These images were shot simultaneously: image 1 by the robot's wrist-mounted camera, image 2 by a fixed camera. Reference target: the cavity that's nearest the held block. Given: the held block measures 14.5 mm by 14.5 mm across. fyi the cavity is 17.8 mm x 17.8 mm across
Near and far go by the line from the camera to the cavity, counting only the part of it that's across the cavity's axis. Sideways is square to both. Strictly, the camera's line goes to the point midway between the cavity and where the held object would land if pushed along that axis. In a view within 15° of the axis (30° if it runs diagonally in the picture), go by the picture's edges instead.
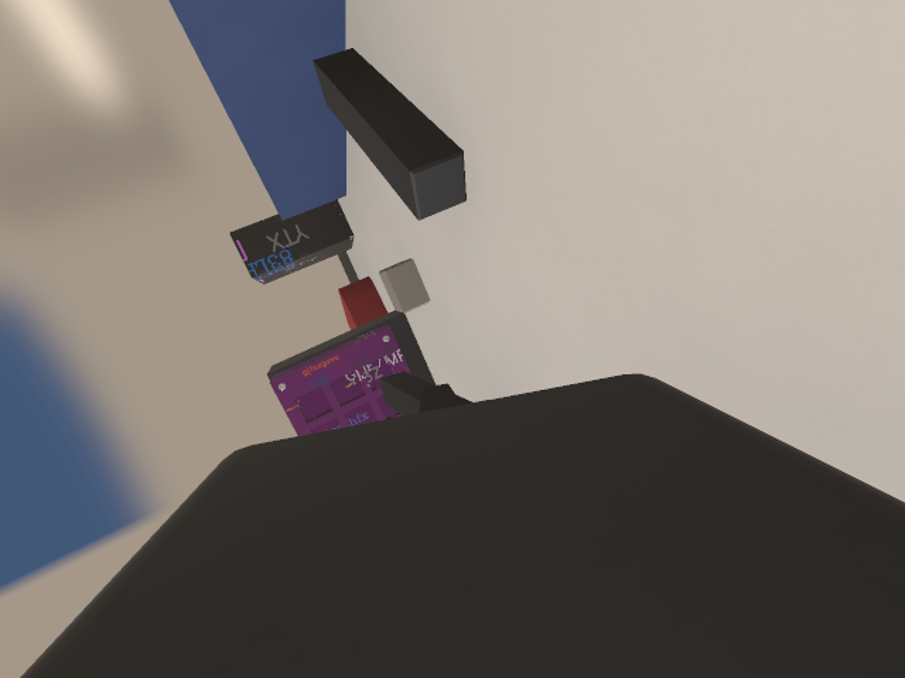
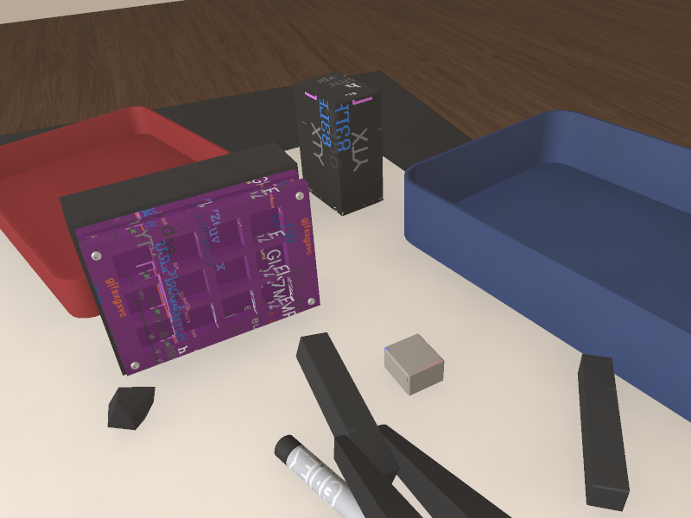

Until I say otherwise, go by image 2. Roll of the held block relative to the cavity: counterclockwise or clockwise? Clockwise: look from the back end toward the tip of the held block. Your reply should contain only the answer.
Clockwise

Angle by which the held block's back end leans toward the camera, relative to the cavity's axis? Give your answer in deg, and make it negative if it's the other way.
-8

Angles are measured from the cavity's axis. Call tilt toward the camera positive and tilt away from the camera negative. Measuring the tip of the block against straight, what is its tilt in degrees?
+8°

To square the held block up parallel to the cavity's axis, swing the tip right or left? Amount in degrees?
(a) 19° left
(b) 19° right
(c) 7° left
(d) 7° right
c

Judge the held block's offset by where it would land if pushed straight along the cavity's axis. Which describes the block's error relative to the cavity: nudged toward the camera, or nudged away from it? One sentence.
It's nudged away from the camera.
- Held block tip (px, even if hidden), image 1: (394, 386)
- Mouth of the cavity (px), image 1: (379, 373)
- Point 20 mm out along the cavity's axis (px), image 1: (383, 380)
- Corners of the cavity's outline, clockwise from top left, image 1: (361, 367), (386, 355), (397, 379), (372, 391)
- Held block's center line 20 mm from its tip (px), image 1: (407, 394)
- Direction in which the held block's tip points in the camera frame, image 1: [-0.44, -0.10, 0.89]
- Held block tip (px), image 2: (310, 343)
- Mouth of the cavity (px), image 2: (277, 293)
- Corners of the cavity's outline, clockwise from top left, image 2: (260, 286), (290, 276), (294, 300), (265, 311)
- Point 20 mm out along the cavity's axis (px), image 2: (292, 313)
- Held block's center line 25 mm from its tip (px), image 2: (330, 381)
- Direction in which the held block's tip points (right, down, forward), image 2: [-0.41, -0.64, 0.65]
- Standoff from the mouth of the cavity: 43.4 mm
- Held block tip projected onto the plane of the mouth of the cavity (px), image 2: (278, 297)
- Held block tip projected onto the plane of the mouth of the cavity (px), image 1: (383, 372)

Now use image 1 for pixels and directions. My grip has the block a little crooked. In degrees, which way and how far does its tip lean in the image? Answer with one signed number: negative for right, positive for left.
11°
